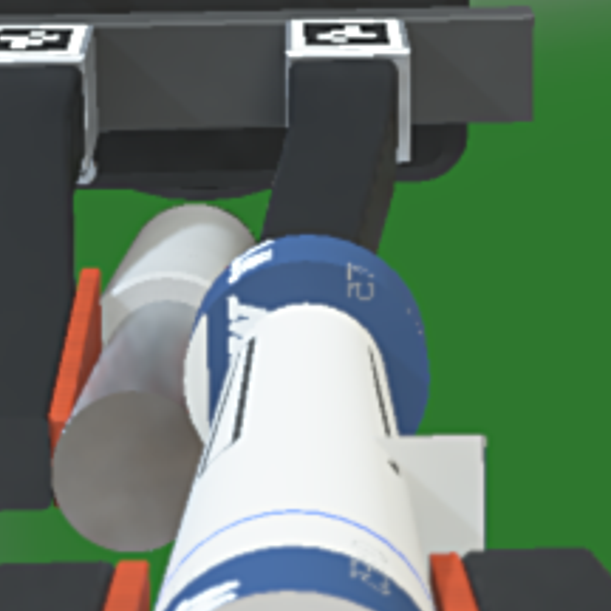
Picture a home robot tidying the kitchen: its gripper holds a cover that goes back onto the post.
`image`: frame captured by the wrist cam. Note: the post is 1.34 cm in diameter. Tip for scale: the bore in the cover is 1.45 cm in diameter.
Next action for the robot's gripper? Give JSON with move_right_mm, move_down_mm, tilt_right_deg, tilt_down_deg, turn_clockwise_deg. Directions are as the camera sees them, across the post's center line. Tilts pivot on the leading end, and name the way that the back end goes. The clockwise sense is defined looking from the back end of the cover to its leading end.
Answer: {"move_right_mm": -14.6, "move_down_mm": 10.7, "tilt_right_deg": 2, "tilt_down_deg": -9, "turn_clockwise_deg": 0}
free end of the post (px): (132, 471)
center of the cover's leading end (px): (308, 347)
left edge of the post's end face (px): (51, 472)
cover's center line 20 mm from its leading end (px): (304, 432)
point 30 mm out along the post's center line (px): (104, 562)
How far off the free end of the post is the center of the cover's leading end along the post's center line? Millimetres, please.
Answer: Can't tell exactly when looking along the axis: about 0 to 11 mm. A look from the side would settle it.
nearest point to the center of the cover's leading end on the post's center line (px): (130, 480)
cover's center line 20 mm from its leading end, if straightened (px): (312, 390)
